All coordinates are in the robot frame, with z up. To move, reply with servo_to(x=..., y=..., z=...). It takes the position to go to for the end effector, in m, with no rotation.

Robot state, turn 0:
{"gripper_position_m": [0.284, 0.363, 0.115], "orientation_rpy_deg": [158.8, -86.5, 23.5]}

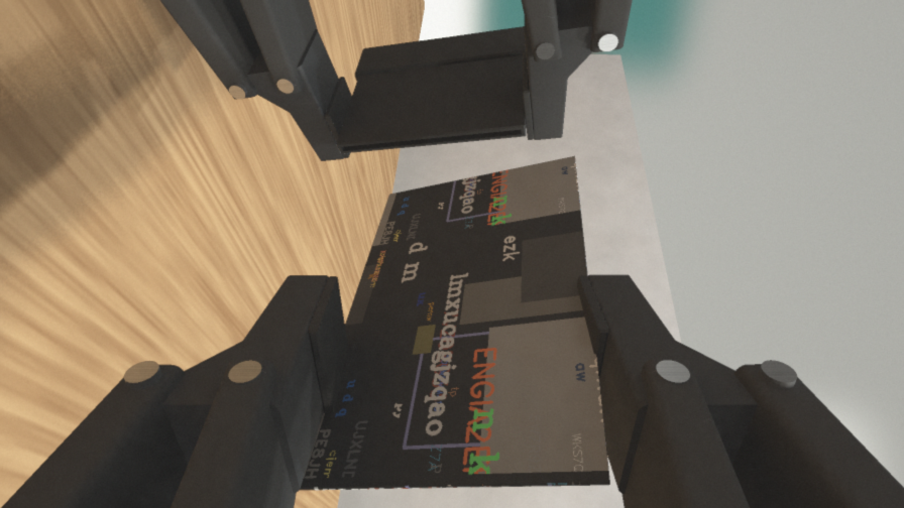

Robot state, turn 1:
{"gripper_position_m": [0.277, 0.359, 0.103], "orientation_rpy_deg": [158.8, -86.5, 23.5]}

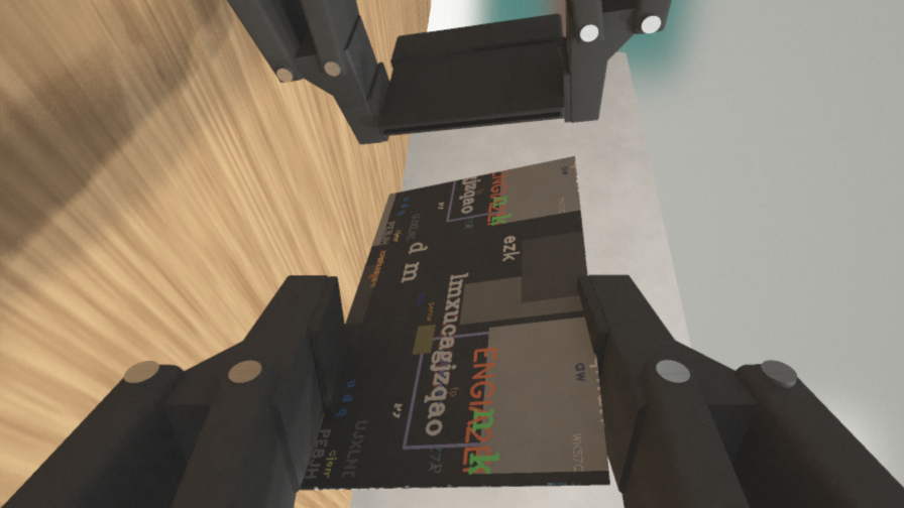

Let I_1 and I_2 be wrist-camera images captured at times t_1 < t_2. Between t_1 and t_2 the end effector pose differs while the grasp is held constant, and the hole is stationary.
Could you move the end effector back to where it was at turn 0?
servo_to(x=0.284, y=0.363, z=0.115)
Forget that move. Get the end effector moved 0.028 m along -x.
servo_to(x=0.249, y=0.359, z=0.103)
